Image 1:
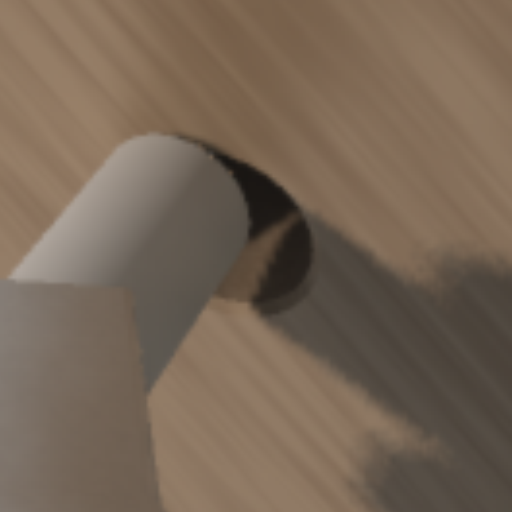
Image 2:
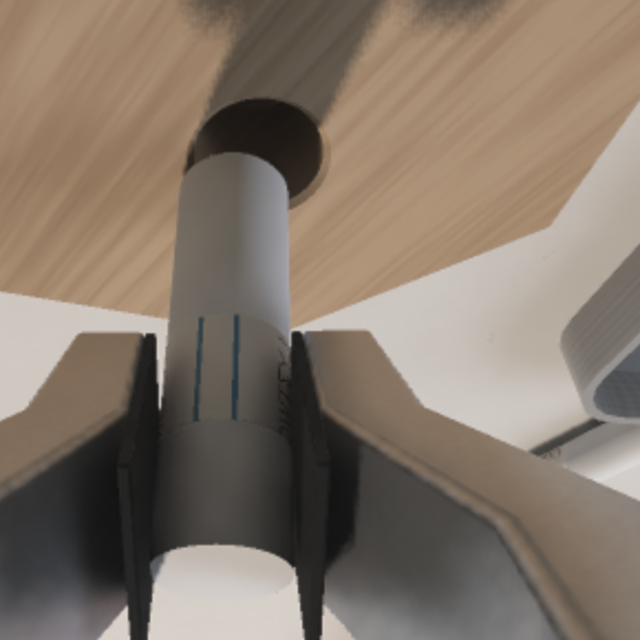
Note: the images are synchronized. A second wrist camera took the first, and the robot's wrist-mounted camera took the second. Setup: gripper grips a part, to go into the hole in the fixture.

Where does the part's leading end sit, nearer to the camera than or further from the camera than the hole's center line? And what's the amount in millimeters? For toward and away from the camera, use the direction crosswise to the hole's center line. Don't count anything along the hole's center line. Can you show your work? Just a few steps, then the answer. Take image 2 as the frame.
Image 2: tip at (233,190), hole at (258,160)
Image 1: tip at (179,197), hole at (220,235)
Let g be the gap along the axis, d the offset away from image 2's camera, and s the offset to the right in image 2
s ≈ -3.3 mm
In image 2 it looks 3.6 mm out along the axis: 0.59 g + 0.8 d + 0.02 s = 3.6
In image 1 it looks -4.6 mm across the axis (right is positive): -0.98 d + 0.22 s = -4.6
Solving: g = 0.9 mm, d = 4.0 mm
So: Further, 4.0 mm
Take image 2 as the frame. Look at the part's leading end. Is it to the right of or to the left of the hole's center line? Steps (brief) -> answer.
Tip at (233,190), hole at (258,160)
Gap along the axis ≈ 0.7 mm
Pushed straight in, it lands at (233,187)
Its miss has a component of 25.9 px to the left
Scale that way ≈ 7.82 px/mm
Offset = 25.9 / 7.82 = 3.3 mm
So: Left
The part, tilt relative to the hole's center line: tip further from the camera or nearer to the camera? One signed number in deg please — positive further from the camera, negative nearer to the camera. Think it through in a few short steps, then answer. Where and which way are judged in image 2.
Tip at (233,190)
50 mm back along its center line: (221,551)
If it were straight, that would be at (240,533)
The difference has a component of 19.1 px further from the camera
At about 5.06 px/mm, that's 19.1 / 5.06 = 3.8 mm
Its rear end leans asin(3.8 / 50) = 4° that way, so its tip points nearer to the camera
So: -4
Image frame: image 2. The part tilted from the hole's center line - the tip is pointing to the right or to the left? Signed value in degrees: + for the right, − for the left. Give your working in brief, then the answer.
Tip at (233,190)
50 mm back along its center line: (221,551)
If it were straight, that would be at (240,533)
The difference has a component of 20.0 px to the left
At about 10.53 px/mm, that's 20.0 / 10.53 = 1.9 mm
Its rear end leans asin(1.9 / 50) = 2° that way, so its tip points to the right
So: 2
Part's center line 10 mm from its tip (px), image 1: (131,262)
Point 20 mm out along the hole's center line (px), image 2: (264,271)
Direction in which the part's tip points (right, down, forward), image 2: [0.03, -0.83, 0.55]
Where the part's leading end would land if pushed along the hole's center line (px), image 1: (182,192)
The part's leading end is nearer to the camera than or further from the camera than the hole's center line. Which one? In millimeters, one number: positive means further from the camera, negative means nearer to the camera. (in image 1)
-2.3
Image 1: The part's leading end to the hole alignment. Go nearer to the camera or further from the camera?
Further
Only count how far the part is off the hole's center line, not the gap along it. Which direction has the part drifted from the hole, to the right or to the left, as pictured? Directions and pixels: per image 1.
It has drifted to the left.
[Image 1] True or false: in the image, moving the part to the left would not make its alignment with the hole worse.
False
